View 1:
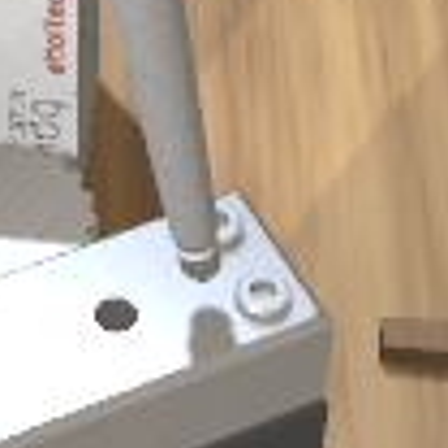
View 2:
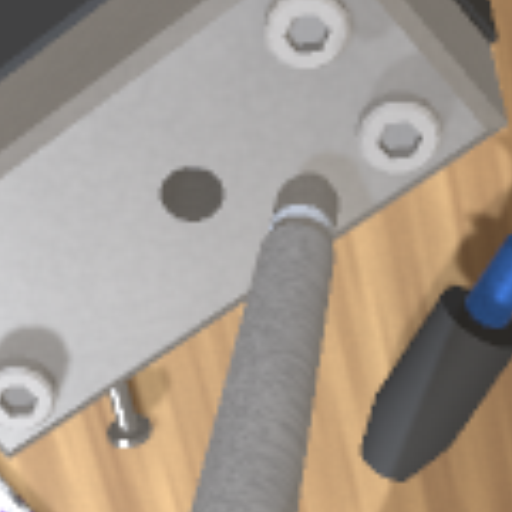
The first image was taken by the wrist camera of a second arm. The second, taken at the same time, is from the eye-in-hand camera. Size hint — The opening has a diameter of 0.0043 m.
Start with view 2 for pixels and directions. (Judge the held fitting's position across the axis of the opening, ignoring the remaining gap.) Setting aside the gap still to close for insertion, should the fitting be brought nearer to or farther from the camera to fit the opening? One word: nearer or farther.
farther
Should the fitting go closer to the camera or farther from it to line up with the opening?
Farther
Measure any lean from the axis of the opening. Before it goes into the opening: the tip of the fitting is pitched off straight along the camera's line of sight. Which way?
Toward the lens
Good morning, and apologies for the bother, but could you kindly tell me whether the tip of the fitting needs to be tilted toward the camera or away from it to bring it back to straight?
Away
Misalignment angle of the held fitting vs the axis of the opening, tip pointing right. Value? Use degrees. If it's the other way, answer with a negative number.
9
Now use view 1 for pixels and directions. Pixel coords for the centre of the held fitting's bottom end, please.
x=202, y=270
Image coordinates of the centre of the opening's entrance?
x=116, y=314
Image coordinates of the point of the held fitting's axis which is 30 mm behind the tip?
x=160, y=64
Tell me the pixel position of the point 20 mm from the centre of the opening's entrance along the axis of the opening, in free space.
x=119, y=175
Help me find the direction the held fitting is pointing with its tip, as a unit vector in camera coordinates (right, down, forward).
[0.15, 0.59, 0.79]
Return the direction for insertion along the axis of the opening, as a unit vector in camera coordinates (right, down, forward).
[-0.02, 0.65, 0.76]
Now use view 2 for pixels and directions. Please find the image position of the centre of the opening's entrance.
x=192, y=194
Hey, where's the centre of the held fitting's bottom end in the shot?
x=310, y=189
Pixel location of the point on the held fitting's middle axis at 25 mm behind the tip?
x=256, y=454
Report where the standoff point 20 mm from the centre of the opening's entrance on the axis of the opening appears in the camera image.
x=187, y=365
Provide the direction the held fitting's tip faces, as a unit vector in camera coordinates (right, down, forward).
[0.17, -0.64, 0.75]
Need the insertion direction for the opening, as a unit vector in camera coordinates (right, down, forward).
[0.02, -0.56, 0.83]
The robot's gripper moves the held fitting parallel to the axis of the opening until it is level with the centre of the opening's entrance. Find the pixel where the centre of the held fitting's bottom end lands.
x=308, y=150
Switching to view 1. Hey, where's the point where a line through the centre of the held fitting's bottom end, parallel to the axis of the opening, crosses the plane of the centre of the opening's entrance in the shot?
x=200, y=303
